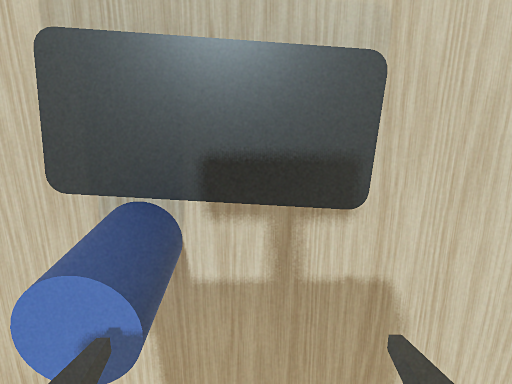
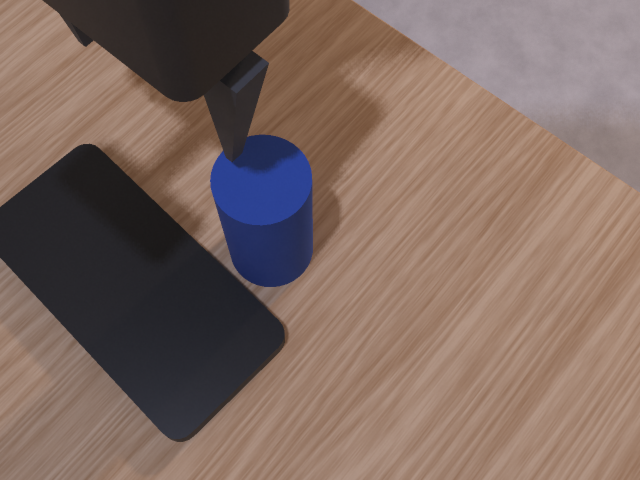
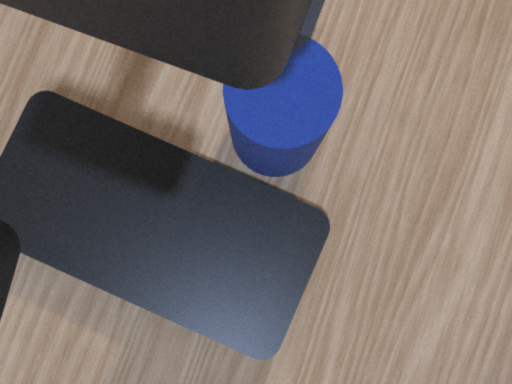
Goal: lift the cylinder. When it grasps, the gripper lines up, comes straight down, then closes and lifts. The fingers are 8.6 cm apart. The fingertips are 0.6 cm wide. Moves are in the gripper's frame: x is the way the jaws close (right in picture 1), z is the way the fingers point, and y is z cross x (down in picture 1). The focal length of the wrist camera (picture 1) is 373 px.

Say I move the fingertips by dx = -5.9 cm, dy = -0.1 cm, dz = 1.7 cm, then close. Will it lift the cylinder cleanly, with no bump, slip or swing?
Yes.
